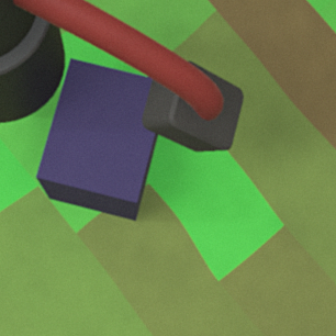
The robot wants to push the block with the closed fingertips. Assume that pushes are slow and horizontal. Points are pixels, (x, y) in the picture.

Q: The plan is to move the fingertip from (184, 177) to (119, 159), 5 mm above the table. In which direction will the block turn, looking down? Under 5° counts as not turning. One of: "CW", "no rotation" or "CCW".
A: no rotation
